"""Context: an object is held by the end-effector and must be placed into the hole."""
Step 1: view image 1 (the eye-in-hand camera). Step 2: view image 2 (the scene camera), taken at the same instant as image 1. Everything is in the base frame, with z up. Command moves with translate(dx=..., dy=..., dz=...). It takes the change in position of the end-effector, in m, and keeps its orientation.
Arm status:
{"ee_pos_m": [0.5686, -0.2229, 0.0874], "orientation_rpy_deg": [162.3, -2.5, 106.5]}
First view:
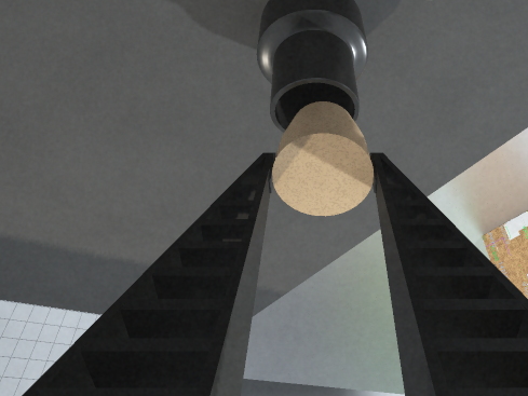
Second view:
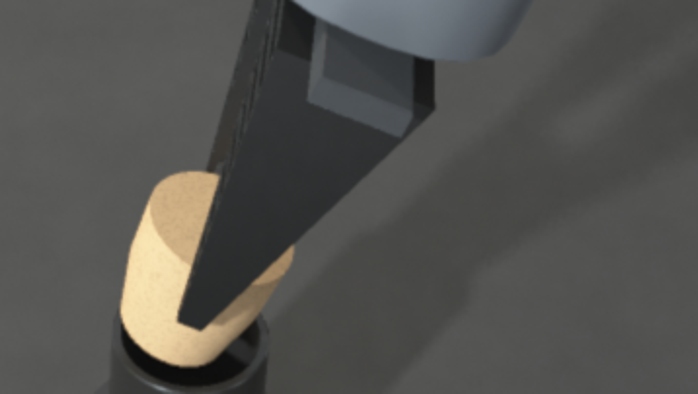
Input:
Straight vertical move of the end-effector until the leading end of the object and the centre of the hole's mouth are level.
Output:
translate(dx=0.0000, dy=0.0000, dz=-0.0057)
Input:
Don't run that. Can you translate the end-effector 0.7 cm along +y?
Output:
translate(dx=0.0000, dy=0.0070, dz=0.0000)
